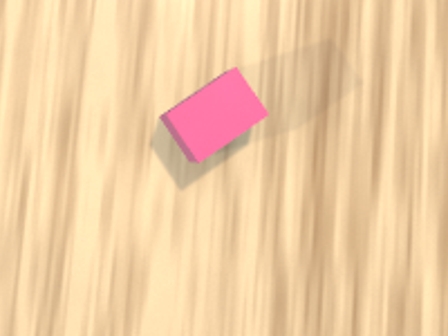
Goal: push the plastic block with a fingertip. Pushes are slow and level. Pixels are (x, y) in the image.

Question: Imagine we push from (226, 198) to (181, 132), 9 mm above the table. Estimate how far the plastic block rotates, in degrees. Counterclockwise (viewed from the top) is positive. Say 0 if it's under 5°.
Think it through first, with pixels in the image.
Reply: In the image, it goes mostly up.
The center of mass is at (212, 115).
The push's line passes left of the center of mass.
Pushing up, left of the center of mass, turns it clockwise.
Answer: -40
